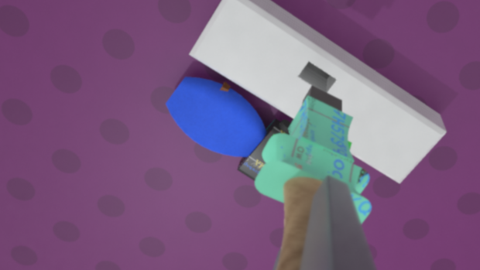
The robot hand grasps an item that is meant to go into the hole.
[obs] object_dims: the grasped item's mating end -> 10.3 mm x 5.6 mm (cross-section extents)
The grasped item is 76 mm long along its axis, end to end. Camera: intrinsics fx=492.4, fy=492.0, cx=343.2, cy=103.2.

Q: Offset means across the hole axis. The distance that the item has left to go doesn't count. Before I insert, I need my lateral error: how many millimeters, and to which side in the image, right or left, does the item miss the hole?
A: 2.4 mm, right
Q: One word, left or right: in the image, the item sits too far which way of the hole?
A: right
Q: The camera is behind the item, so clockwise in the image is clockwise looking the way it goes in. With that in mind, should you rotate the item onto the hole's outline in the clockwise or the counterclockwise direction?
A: Rotate it in the clockwise direction.
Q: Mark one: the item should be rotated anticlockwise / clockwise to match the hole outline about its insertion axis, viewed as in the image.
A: clockwise
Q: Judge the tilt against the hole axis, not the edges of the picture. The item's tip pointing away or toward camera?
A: toward
